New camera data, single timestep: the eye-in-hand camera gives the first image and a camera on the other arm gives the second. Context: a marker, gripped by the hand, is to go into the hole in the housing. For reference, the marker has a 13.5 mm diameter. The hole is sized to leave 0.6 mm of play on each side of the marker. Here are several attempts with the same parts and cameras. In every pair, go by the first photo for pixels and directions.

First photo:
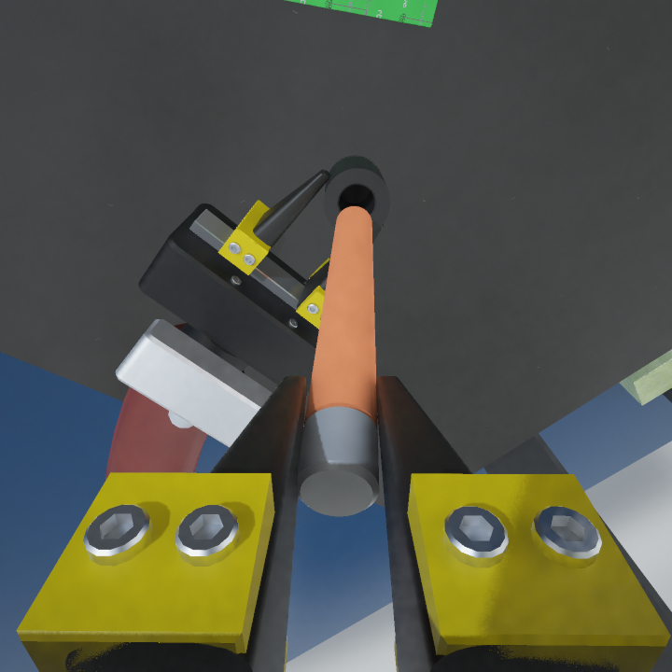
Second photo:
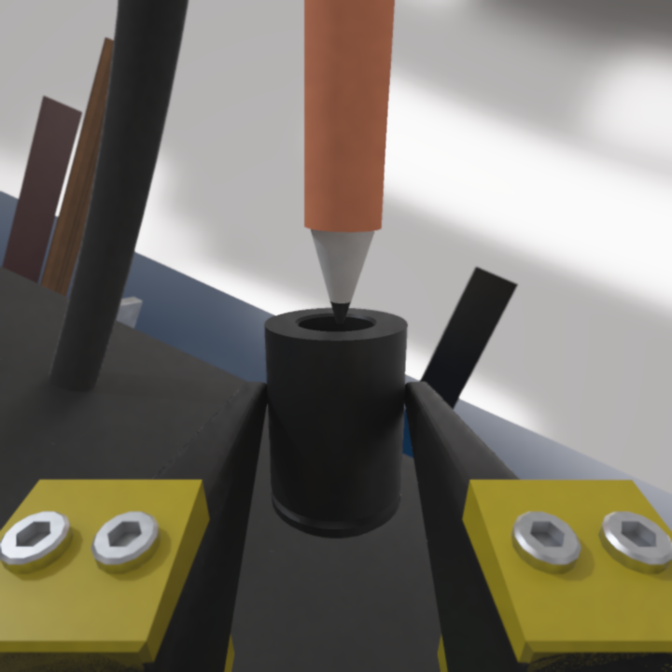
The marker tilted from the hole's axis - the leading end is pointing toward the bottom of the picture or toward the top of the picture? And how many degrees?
5° up
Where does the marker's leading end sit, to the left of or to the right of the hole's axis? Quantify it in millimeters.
0.7 mm left
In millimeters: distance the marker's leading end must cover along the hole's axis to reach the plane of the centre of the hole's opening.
0.2 mm

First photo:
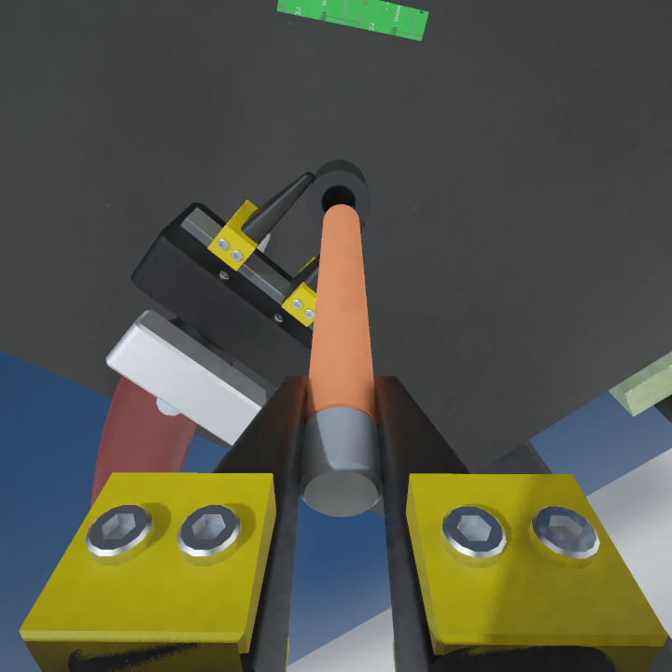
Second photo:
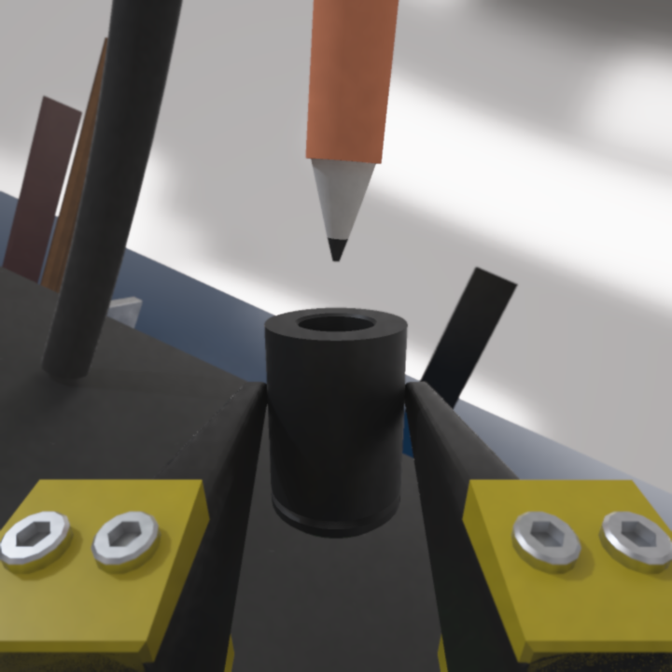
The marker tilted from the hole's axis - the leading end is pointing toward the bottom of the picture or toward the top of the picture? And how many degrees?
7° up
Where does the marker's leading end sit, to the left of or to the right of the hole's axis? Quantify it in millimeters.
1.1 mm right
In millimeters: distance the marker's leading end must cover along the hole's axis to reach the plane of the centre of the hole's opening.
11.4 mm

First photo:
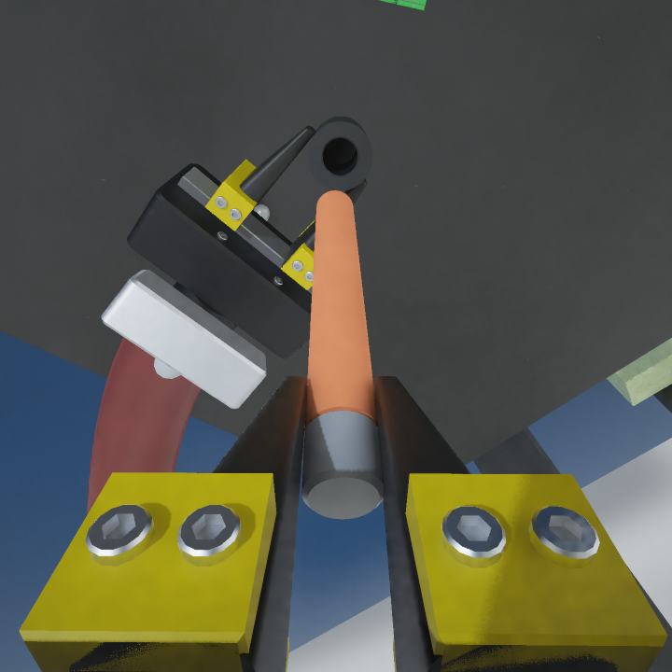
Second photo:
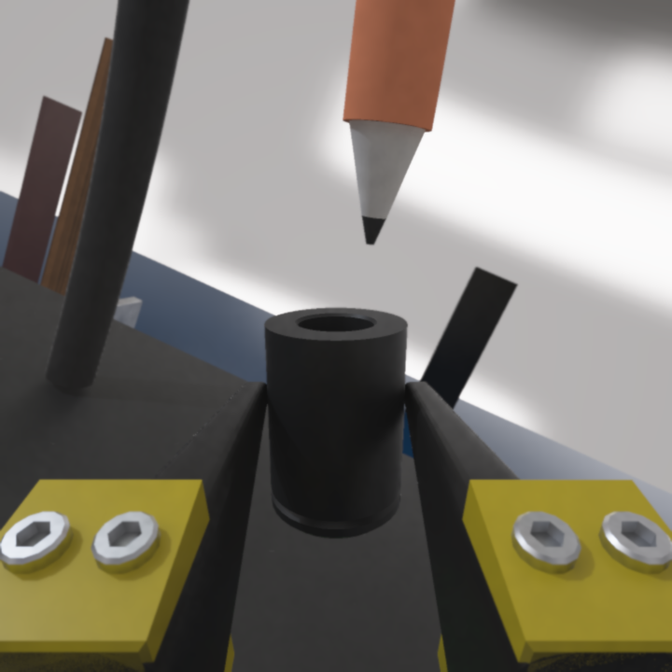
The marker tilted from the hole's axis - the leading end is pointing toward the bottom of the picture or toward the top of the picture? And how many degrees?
9° up
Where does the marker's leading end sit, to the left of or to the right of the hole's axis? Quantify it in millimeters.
2.3 mm left
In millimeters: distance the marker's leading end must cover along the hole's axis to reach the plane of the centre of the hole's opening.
15.2 mm

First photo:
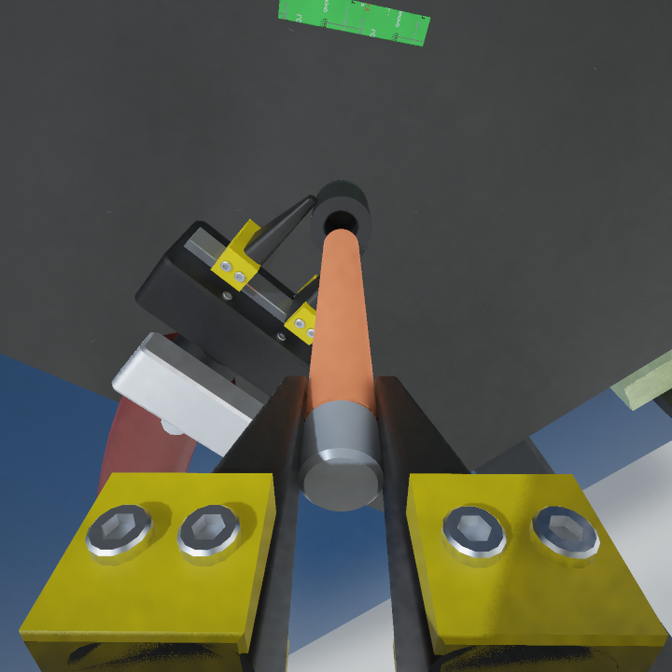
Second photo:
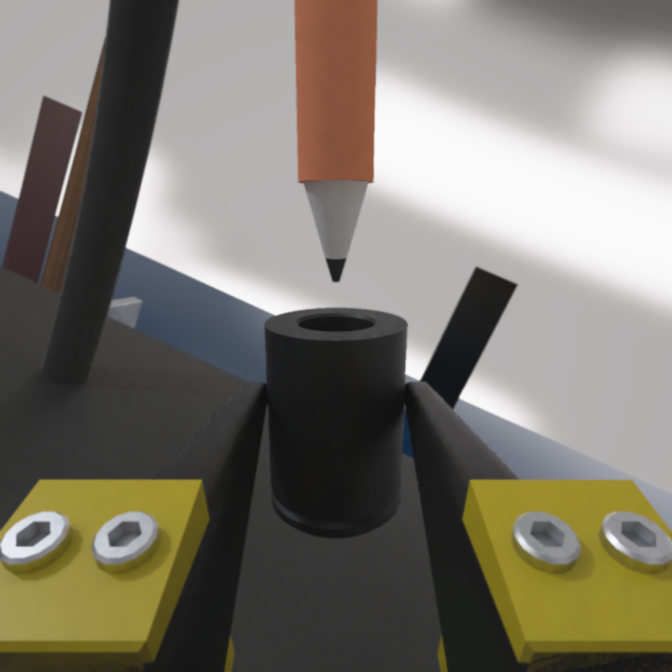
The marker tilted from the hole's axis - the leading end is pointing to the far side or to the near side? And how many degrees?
0°
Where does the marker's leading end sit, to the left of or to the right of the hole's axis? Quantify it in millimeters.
0.0 mm
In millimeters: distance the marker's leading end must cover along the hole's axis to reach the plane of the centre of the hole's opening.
7.7 mm

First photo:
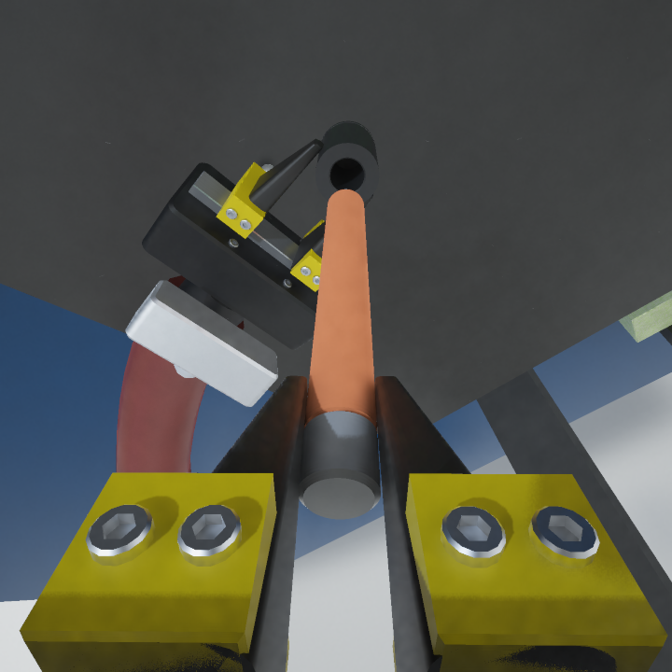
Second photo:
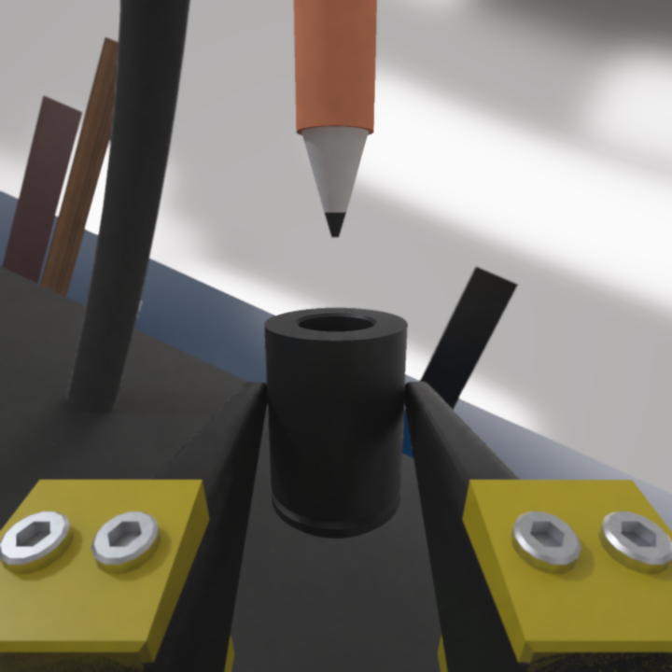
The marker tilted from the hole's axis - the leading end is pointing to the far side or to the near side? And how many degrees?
0°
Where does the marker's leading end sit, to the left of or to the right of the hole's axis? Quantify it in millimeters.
0.3 mm left
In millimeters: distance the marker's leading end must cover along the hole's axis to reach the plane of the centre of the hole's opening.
15.9 mm
